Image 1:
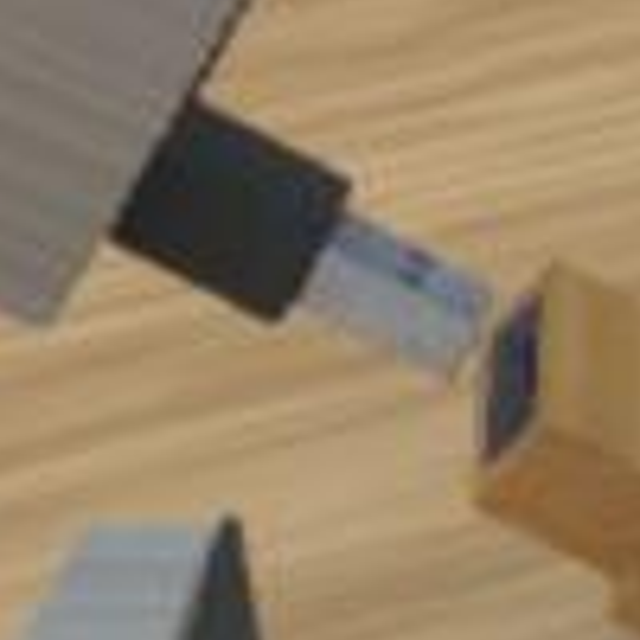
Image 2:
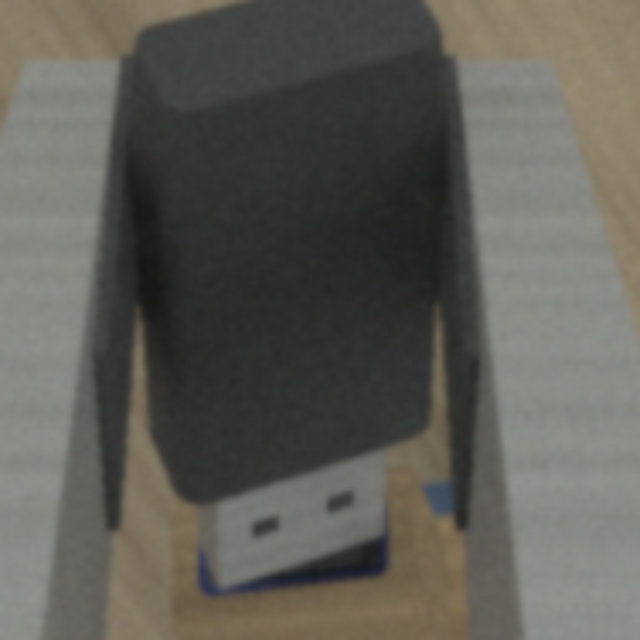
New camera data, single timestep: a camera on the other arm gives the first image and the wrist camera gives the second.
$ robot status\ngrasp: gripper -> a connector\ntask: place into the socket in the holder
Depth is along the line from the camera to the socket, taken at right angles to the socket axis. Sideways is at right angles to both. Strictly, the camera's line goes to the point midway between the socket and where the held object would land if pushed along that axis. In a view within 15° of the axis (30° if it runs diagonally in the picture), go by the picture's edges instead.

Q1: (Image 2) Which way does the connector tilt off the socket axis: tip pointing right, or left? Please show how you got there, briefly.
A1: Tip at [290, 537]
30 mm back along its center line: [289, 242]
If it were straight, that would be at [169, 326]
The difference has a component of 147.6 px right
At about 17.19 px/mm, that's 147.6 / 17.19 = 8.6 mm
Its back end leans asin(8.6 / 30) = 17° that way, so its tip points left
=> left

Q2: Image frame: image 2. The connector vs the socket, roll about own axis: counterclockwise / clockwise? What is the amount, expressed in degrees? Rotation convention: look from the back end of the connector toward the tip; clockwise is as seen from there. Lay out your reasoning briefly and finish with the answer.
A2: Across its tip, its midline runs from [207, 565] to [372, 510]
Matched to the socket, that would run from [202, 537] to [379, 537]
So it's rolled about 22° counterclockwise
=> counterclockwise, 22 deg

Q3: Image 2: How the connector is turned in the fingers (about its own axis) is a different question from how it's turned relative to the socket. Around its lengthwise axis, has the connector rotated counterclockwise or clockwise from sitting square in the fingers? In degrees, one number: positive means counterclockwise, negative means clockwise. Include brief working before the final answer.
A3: Across its tip, its midline runs from [207, 565] to [372, 510]
Square in the fingers, that would run from [202, 537] to [379, 537]
So it's rolled about 22° counterclockwise
=> 22

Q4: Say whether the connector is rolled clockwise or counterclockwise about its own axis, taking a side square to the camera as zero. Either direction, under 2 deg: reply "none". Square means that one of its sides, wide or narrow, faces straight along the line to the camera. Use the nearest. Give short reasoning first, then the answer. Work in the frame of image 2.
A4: Across its tip, its midline runs from [207, 565] to [372, 510]
Square to the camera, that would run from [202, 538] to [379, 537]
So it's rolled about 21° counterclockwise
=> counterclockwise

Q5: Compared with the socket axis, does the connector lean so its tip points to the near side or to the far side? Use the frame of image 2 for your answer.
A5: near side

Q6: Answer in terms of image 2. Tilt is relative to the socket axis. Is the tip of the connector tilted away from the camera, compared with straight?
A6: No

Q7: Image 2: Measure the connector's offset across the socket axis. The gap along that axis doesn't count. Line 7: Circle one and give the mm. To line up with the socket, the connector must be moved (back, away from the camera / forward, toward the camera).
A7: Back, away from the camera, 1.5 mm

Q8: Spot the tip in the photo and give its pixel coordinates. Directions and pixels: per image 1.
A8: [474, 334]

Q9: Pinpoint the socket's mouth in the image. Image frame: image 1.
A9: [513, 379]

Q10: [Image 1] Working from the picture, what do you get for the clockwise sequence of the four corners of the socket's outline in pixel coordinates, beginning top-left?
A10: [534, 301], [529, 418], [490, 459], [497, 341]

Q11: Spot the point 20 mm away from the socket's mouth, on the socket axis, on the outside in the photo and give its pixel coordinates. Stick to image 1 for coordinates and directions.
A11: [264, 250]

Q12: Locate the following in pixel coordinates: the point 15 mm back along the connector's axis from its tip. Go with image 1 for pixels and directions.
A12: [279, 232]

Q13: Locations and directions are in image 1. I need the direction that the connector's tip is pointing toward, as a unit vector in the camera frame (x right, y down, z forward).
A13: [0.87, 0.46, 0.19]

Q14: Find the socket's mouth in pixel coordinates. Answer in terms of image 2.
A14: [292, 545]

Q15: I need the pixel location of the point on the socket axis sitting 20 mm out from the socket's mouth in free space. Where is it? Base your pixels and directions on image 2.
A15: [218, 417]

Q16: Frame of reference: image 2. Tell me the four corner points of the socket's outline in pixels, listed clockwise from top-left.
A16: [207, 524], [377, 503], [380, 567], [207, 587]

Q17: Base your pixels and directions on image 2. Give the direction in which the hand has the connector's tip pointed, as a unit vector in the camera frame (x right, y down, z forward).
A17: [0.00, 0.73, 0.68]

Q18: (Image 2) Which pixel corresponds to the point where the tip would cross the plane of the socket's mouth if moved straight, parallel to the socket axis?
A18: [304, 561]

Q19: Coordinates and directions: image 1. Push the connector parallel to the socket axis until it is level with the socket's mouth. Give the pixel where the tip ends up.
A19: [523, 360]
